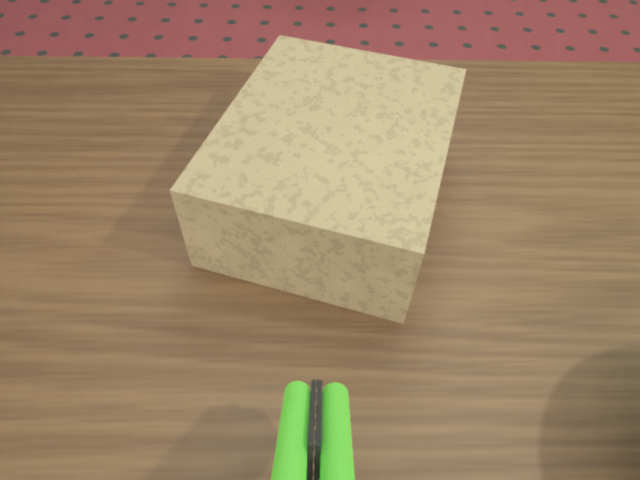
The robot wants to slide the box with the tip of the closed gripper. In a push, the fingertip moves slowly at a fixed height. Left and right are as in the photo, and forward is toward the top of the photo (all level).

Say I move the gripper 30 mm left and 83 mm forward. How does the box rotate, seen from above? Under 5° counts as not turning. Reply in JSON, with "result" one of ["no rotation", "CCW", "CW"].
{"result": "CW"}

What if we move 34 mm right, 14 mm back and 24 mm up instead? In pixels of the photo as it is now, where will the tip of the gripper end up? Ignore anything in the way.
(457, 426)
